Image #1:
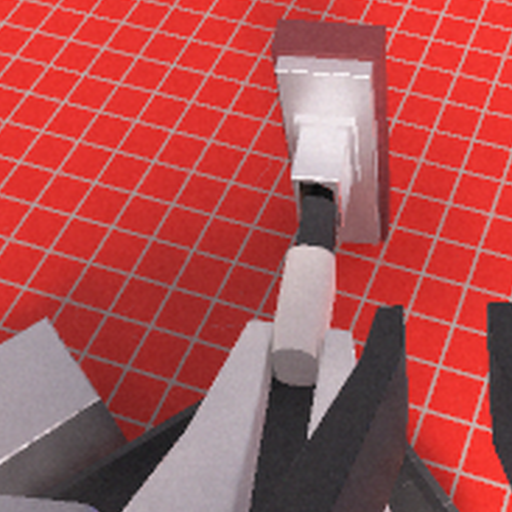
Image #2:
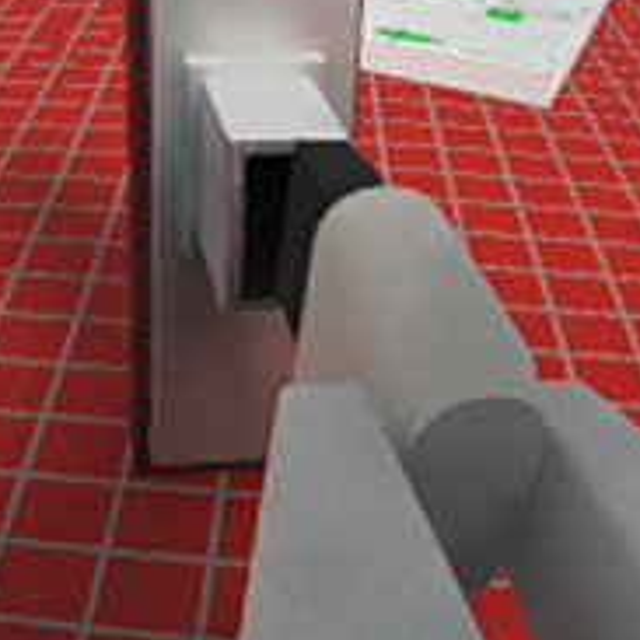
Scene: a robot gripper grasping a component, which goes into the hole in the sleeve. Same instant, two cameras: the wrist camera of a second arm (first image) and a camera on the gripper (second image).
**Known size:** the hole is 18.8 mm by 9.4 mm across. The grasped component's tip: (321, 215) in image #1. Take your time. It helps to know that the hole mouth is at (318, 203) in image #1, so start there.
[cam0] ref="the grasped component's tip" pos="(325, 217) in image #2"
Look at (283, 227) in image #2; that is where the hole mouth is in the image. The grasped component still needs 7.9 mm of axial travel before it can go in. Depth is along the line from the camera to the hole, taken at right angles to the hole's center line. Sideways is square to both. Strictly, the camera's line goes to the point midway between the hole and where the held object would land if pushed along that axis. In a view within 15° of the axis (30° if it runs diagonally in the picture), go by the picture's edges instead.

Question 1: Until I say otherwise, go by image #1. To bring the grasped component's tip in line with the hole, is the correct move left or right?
left
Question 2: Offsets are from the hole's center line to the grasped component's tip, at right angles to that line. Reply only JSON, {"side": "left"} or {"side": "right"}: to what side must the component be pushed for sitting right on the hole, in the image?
{"side": "left"}
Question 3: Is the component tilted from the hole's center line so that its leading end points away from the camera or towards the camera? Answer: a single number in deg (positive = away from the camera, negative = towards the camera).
-1.0
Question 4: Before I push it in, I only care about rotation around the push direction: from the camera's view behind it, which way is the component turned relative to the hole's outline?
Clockwise
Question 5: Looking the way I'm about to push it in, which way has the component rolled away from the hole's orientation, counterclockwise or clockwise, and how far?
Clockwise, 3.5°.
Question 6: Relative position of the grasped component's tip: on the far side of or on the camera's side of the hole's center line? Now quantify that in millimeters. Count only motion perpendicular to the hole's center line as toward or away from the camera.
camera's side, 5.7 mm
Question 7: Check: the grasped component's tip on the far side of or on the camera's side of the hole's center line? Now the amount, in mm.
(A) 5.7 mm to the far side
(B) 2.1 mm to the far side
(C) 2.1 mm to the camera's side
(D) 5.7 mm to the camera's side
D
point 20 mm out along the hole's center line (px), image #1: (307, 261)
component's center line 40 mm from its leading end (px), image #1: (299, 345)
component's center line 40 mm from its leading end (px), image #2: (437, 459)
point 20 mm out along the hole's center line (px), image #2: (322, 321)
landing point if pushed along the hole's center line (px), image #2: (308, 185)
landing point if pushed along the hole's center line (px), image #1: (325, 192)
